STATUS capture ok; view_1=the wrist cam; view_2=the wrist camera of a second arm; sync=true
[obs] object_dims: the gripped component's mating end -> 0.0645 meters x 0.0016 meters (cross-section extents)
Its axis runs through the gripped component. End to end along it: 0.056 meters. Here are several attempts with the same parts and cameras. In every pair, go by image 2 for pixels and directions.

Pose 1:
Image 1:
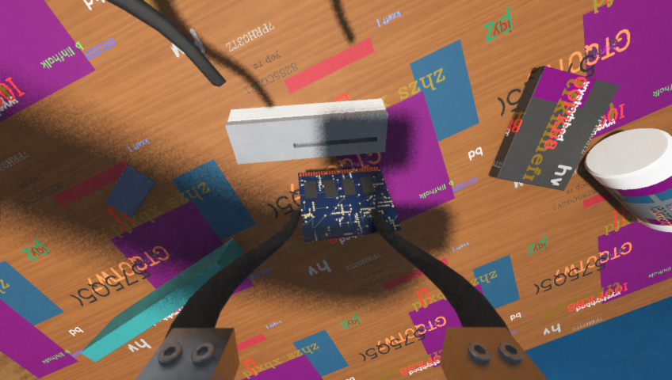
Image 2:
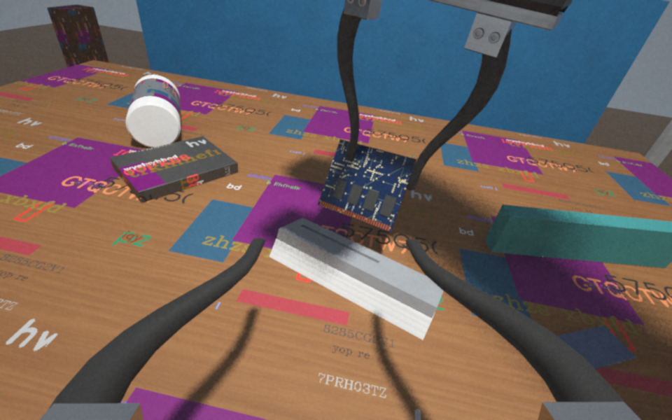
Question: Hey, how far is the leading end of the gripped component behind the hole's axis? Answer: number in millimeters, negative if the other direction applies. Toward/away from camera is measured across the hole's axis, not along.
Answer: 16
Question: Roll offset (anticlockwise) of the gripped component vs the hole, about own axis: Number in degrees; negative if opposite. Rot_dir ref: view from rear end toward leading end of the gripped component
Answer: -4
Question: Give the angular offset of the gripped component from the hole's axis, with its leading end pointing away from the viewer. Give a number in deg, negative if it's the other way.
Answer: -19
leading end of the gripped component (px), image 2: (352,217)
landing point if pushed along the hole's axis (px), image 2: (346,235)

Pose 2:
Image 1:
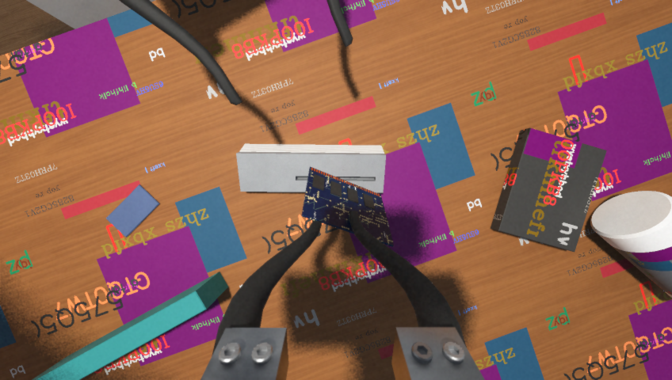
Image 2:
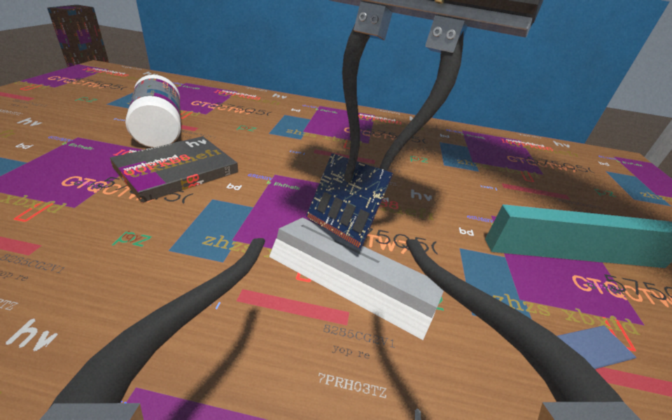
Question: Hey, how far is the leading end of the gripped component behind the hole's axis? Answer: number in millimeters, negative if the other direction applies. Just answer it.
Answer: 4
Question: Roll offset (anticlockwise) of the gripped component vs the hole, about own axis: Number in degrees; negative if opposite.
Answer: -24
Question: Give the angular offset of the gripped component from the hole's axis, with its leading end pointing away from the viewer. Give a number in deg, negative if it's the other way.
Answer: -17
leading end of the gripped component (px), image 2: (331,231)
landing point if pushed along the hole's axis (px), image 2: (329,237)
